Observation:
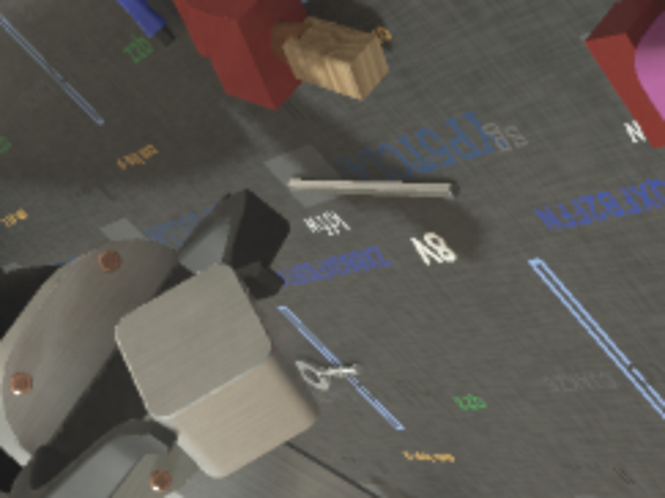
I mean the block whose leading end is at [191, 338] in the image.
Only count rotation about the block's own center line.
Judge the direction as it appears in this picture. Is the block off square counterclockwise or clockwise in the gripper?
Clockwise
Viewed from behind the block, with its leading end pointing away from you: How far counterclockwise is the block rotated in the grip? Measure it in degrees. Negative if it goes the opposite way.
31.2
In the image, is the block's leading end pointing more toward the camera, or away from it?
Toward
